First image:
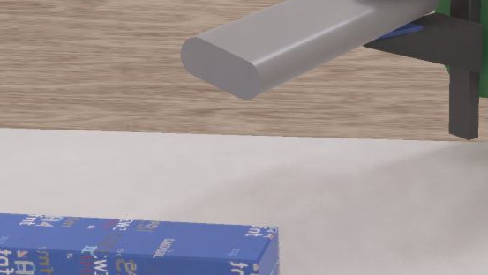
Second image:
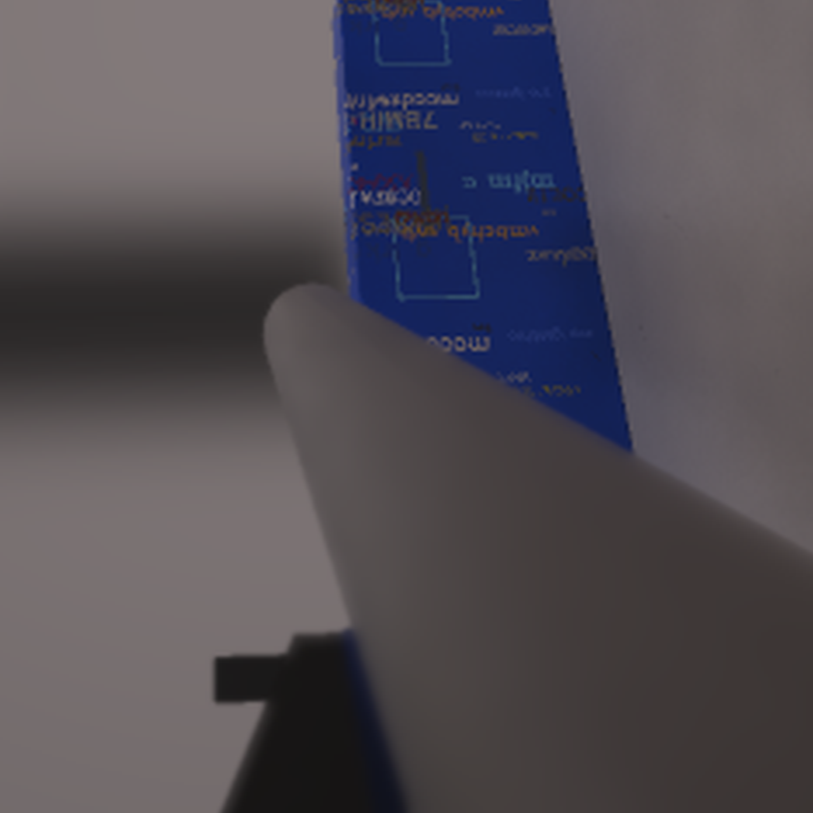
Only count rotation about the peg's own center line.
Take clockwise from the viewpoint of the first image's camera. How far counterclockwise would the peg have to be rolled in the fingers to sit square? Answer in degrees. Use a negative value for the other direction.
17

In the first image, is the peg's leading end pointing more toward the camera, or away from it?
Toward
